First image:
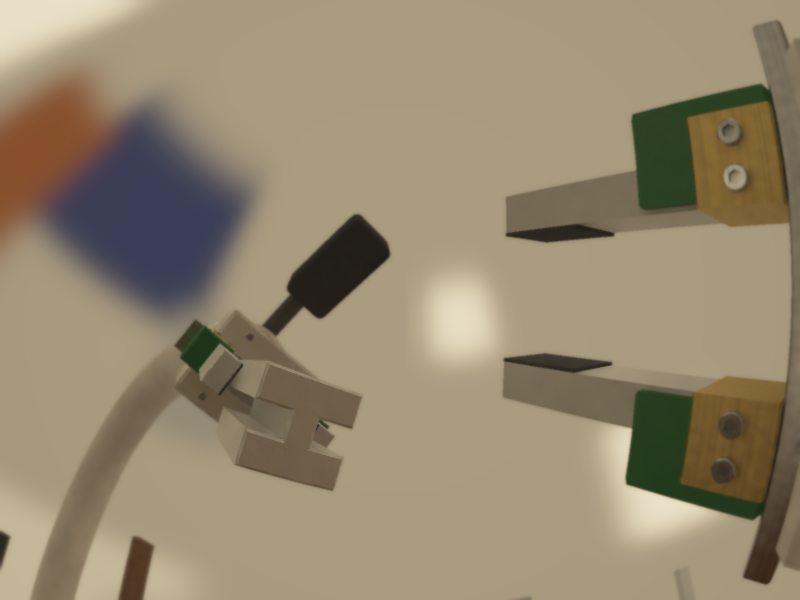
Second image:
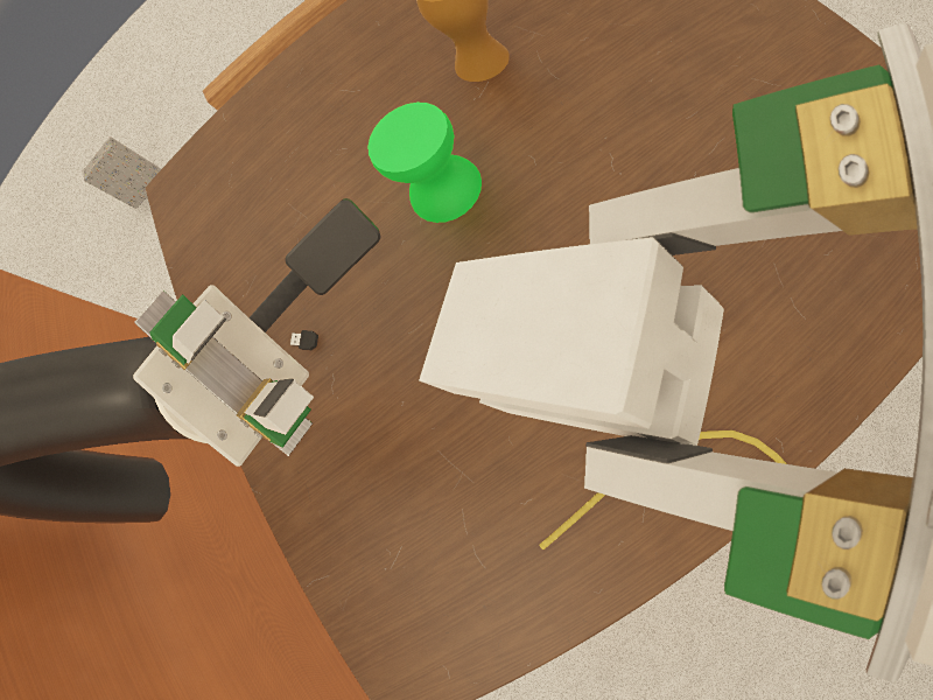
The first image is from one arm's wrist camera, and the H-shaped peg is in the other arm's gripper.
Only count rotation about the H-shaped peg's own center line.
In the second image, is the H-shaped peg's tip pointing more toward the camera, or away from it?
away

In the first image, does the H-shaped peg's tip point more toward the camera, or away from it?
toward

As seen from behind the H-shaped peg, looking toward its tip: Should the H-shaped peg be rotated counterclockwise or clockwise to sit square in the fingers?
counterclockwise

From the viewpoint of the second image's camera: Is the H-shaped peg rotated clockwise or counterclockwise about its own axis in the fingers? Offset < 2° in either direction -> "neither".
clockwise

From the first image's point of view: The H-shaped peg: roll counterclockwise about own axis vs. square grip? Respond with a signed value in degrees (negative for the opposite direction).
19

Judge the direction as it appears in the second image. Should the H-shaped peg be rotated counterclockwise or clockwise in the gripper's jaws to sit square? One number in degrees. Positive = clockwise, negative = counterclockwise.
-19
